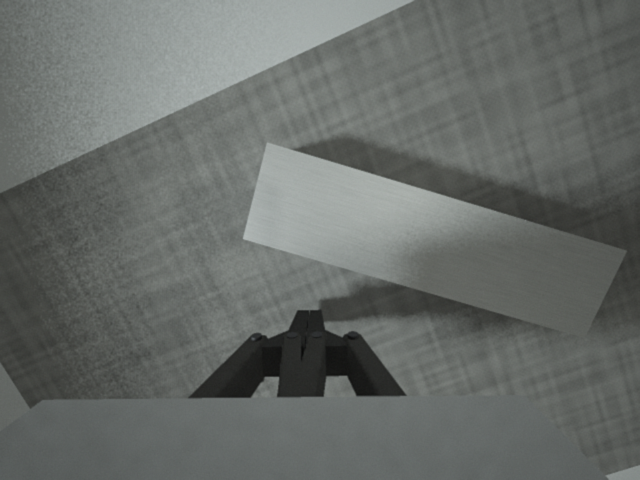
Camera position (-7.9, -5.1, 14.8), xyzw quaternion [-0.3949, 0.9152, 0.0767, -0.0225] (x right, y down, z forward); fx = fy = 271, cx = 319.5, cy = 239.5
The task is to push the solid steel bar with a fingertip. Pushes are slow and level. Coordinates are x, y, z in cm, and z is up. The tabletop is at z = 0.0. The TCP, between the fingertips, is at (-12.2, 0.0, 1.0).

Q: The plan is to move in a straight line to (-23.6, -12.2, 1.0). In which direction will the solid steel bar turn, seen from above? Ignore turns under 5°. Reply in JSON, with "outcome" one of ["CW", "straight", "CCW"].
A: {"outcome": "straight"}
